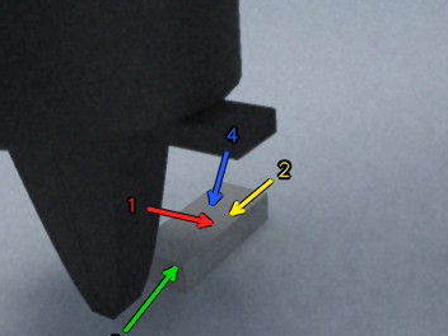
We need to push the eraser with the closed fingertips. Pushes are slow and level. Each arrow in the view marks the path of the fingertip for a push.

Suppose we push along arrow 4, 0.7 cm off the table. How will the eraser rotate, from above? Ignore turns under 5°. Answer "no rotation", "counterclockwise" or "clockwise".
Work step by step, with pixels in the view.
The push goes from [226, 152] to [212, 203].
In the view, it goes mostly down.
The center of mass is at [205, 232].
The push's line passes through the center of mass.
Pushing down, through the center of mass, slides it with almost no turn.
Answer: no rotation
